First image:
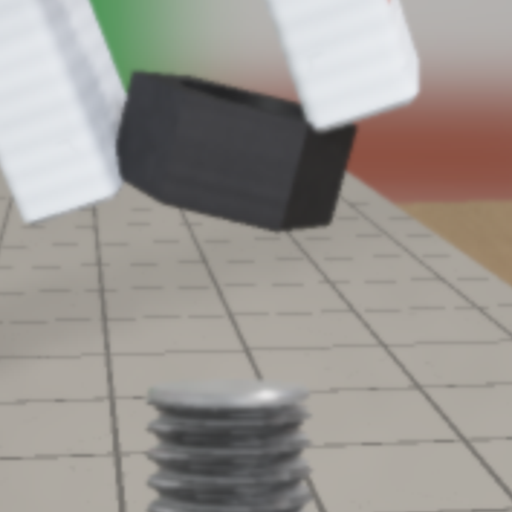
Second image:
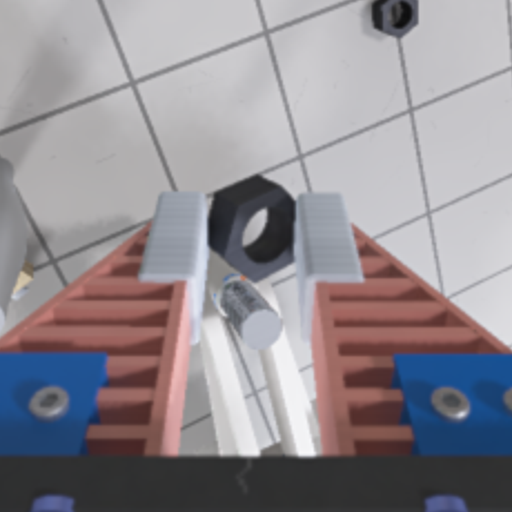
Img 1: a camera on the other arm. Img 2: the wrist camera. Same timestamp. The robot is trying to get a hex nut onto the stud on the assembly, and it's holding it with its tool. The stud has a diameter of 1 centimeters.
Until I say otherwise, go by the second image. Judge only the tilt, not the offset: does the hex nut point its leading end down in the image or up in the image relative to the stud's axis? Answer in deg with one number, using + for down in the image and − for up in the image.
-9
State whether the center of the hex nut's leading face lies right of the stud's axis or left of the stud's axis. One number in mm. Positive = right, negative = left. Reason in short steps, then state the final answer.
Leading end at (242, 220), stud at (262, 329)
Gap along the axis ≈ 12.4 mm
Pushed straight on, it lands at (227, 207)
Its miss has a component of 34.4 px left
Scale that way ≈ 4.56 px/mm
Offset = 34.4 / 4.56 = 7.5 mm
=> -7.5
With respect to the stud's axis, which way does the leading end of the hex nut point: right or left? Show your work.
Leading end at (242, 220)
10 mm back along its center line: (273, 238)
If it were straight, that would be at (257, 232)
The difference has a component of 16.4 px right
At about 5.53 px/mm, that's 16.4 / 5.53 = 3.0 mm
Its tail end leans asin(3.0 / 10) = 17° that way, so its leading end points left
=> Left
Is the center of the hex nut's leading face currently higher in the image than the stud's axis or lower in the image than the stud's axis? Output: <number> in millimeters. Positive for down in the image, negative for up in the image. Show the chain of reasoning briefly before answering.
Leading end at (242, 220), stud at (262, 329)
Gap along the axis ≈ 12.4 mm
Pushed straight on, it lands at (227, 207)
Its miss has a component of 124.6 px up in the image
Scale that way ≈ 4.53 px/mm
Offset = 124.6 / 4.53 = 27.5 mm
=> -27.5
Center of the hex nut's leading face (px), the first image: (219, 200)
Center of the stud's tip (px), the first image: (228, 386)
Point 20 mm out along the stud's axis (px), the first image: (225, 46)
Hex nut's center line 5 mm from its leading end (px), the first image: (234, 140)
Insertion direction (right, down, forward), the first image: [0.01, 1.00, 0.00]
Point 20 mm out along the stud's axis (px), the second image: (292, 369)
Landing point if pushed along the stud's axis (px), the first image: (220, 353)
